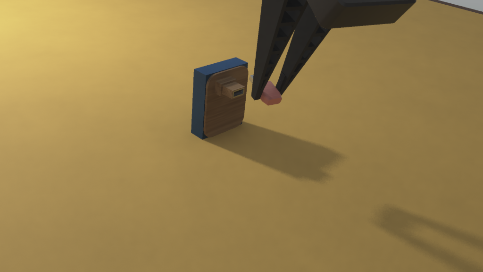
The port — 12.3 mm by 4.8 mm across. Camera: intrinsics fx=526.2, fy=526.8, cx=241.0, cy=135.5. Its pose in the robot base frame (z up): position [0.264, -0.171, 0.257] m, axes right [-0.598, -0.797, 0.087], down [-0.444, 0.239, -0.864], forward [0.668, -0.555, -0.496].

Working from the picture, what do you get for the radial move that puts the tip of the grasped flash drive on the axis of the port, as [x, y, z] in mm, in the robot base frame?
[0.2, -1.4, -23.7]

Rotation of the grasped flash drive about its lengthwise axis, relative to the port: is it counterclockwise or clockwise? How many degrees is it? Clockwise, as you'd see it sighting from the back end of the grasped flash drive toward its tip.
Hard to tell from this view: probably between 17° clockwise and 12° counterclockwise. A closer look or another angle would help.

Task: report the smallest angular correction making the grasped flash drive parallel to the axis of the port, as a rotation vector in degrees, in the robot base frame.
[-2, 18, 12]

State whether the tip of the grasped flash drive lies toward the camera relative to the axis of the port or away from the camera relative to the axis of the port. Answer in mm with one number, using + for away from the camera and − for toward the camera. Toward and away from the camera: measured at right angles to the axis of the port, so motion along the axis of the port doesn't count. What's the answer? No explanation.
-14

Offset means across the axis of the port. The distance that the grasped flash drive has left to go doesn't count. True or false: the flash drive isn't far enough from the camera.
True

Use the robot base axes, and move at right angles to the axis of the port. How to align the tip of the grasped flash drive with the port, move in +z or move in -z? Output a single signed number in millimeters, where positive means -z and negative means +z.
24

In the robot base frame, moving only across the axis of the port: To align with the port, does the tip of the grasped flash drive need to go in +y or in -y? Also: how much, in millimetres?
-y, 1 mm

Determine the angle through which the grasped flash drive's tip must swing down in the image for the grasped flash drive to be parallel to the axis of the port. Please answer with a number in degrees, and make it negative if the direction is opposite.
22
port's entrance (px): [238, 92]
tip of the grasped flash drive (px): [255, 76]
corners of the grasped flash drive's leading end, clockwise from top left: [250, 75], [261, 73], [259, 77], [248, 79]
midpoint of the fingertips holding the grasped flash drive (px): [266, 95]
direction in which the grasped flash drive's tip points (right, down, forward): [-0.48, -0.70, 0.52]
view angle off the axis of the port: 52°
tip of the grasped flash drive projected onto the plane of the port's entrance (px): [239, 68]
